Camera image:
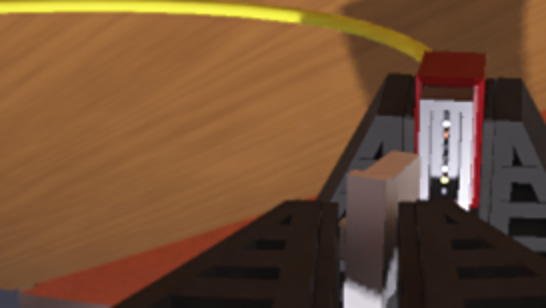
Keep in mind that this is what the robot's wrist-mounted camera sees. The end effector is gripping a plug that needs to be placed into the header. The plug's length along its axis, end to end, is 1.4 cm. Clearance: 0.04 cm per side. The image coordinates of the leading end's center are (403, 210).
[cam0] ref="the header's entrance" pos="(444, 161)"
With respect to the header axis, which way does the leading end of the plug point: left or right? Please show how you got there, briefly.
Leading end at (403, 210)
10 mm back along its center line: (377, 235)
If it were straight, that would be at (394, 244)
The difference has a component of 18.8 px left
At about 7.86 px/mm, that's 18.8 / 7.86 = 2.4 mm
Its back end leans asin(2.4 / 10) = 14° that way, so its leading end points right
Final answer: right
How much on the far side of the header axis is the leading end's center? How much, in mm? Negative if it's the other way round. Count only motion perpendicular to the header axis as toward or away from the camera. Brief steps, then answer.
Leading end at (403, 210), header at (444, 161)
Gap along the axis ≈ 21.9 mm
Pushed straight in, it lands at (420, 149)
Its miss has a component of 6.3 px towards the camera
Scale that way ≈ 5.64 px/mm
Offset = 6.3 / 5.64 = 1.1 mm
Final answer: -1.1
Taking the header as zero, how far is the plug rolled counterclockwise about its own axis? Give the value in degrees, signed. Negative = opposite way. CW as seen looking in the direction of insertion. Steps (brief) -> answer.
Across its leading end, its midline runs from (388, 207) to (419, 212)
Matched to the header, that would run from (388, 207) to (419, 212)
So it's rolled about 0°
Final answer: 0
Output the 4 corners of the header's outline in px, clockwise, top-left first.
(429, 109), (462, 111), (458, 210), (427, 209)
